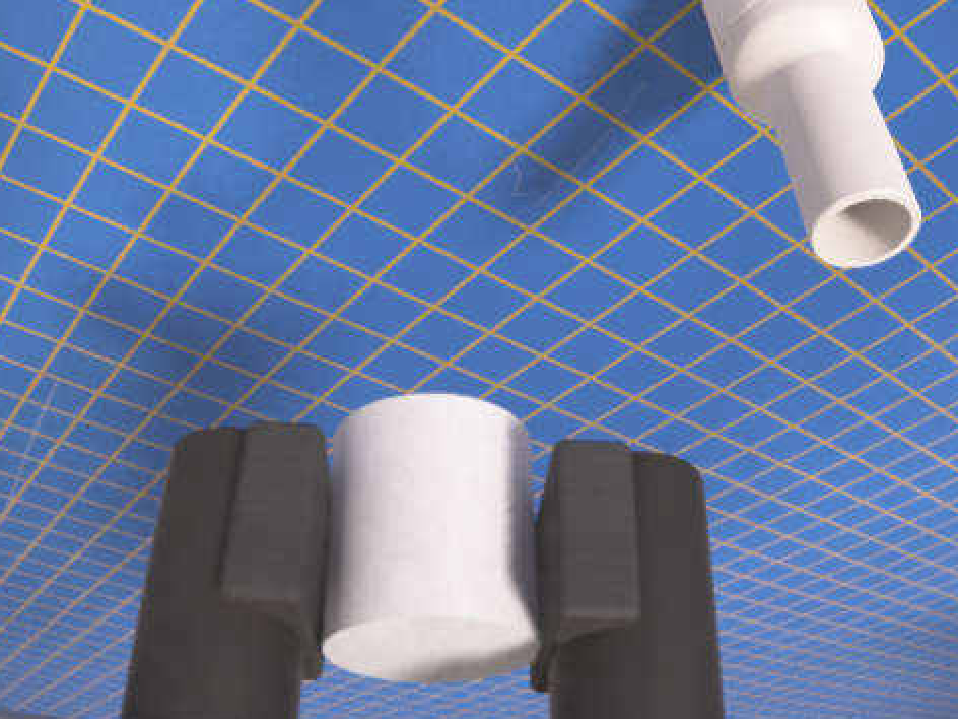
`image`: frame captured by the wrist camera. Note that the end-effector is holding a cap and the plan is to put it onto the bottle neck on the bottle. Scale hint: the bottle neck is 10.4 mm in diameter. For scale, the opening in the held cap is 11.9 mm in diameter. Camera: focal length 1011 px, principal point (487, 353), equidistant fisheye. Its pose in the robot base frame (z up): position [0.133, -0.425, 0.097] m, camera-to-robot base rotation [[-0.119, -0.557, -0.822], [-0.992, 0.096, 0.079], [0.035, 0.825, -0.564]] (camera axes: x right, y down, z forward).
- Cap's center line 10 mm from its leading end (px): (431, 551)
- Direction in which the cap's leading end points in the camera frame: [-0.03, -0.82, 0.57]
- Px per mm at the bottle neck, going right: 10.9
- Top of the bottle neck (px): (866, 231)
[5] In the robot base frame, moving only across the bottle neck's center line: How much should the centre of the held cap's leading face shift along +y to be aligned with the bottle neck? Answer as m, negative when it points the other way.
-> -0.040
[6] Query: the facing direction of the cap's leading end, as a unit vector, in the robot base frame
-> [-0.01, -0.01, -1.00]
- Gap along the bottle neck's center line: 0.013 m
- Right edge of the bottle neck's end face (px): (921, 223)
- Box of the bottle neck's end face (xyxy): [810, 191, 921, 268]
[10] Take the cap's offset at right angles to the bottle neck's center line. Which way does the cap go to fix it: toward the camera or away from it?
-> Toward the camera, 3 mm.
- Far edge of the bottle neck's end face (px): (862, 267)
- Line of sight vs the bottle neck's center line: 52.8°
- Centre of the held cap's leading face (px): (431, 443)
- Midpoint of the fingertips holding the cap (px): (436, 488)
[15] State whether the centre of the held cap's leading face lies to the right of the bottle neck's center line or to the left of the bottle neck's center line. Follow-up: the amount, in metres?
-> Left, 0.040 m
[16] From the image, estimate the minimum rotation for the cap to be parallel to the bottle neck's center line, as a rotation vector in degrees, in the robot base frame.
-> [0, 0, 0]
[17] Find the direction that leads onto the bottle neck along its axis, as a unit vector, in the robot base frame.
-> [0.00, 0.00, -1.00]
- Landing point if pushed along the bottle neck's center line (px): (431, 324)
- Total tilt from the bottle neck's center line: 0.5°
